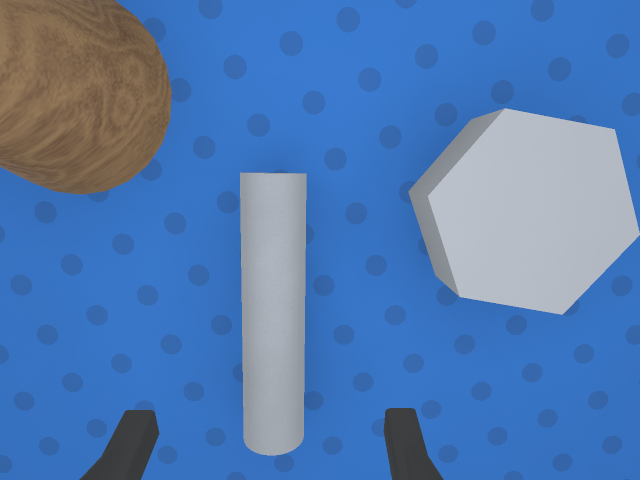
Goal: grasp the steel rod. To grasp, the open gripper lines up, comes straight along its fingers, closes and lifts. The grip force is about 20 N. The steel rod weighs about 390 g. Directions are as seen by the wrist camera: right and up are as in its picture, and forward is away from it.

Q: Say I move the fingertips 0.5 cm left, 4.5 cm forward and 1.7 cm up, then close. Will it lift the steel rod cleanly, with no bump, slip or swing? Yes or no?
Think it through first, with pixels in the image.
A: Open fingertips: [191, 325] and [353, 324]
Their height above the table: 2.1 cm
Way in: clear.
The fingers overlap it by 0.4 cm from their tips.
They meet a corner or a slope.
That's too steep for friction to hold.
Answer: No

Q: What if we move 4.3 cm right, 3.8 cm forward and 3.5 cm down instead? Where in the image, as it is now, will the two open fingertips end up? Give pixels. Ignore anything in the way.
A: [318, 475] and [487, 474]

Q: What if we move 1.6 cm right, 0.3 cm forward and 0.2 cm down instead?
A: [219, 425] and [439, 424]

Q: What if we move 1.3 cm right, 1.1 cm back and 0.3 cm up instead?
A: [193, 431] and [444, 429]

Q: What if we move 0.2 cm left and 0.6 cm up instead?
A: [149, 398] and [375, 397]
